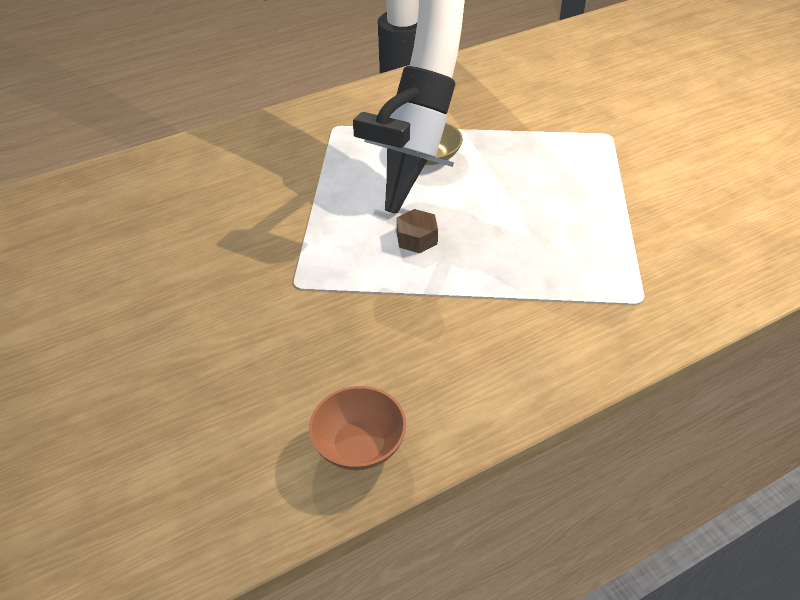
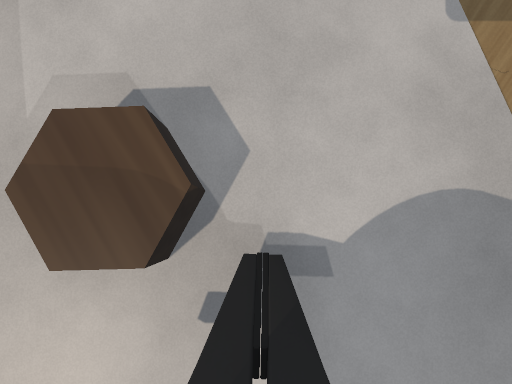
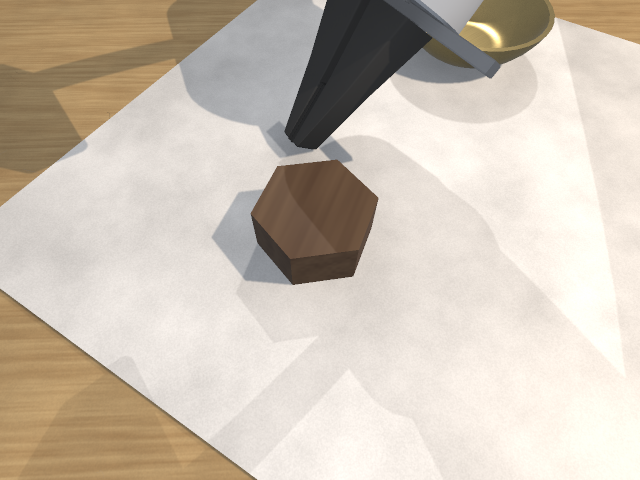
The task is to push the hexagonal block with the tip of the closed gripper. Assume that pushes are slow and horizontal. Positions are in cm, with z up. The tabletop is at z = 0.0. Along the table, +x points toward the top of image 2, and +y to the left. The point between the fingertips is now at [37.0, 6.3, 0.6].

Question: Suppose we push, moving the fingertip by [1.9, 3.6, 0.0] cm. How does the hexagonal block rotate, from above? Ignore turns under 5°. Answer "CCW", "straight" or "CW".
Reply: straight
